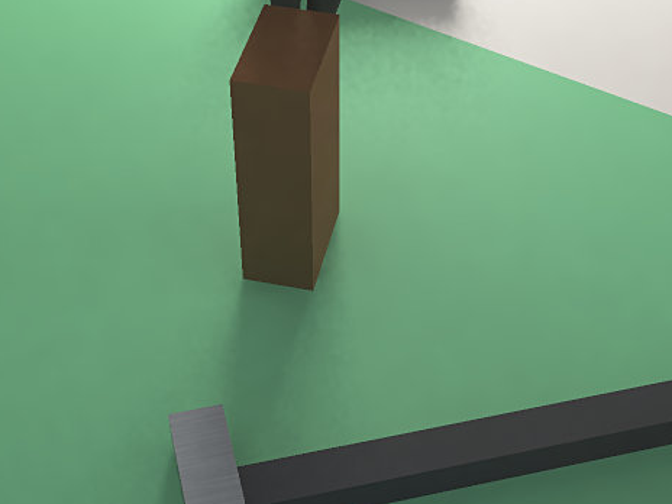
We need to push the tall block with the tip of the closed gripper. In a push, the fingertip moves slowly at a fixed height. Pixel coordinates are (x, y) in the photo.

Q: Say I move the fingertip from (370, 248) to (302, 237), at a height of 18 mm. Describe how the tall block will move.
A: It slides, and turns clockwise by about 25° (seen from above).
